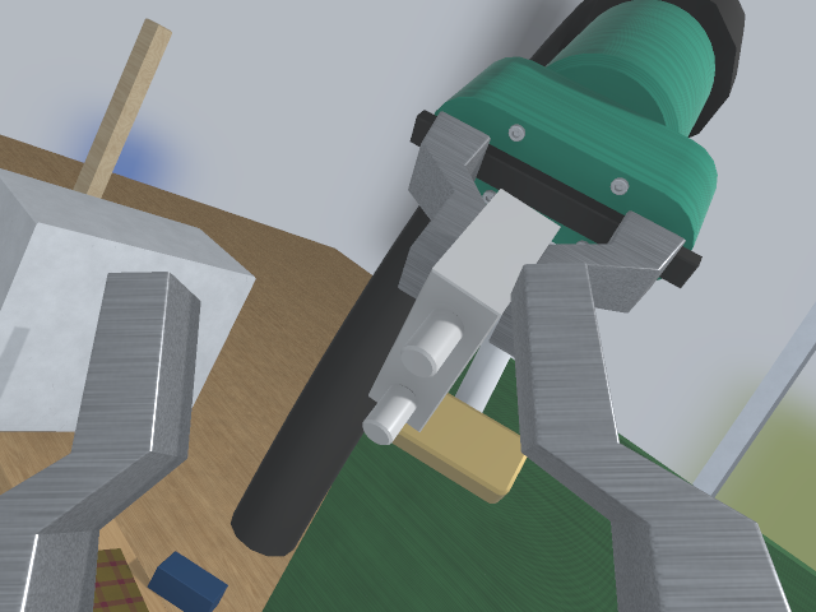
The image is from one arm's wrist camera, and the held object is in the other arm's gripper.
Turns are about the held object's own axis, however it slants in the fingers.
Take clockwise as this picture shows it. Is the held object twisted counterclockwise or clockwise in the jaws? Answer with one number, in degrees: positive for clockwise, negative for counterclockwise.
5
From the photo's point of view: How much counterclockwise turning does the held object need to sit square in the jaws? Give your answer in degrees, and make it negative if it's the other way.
5
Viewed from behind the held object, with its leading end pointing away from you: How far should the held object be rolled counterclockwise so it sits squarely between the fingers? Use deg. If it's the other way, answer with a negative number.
-5
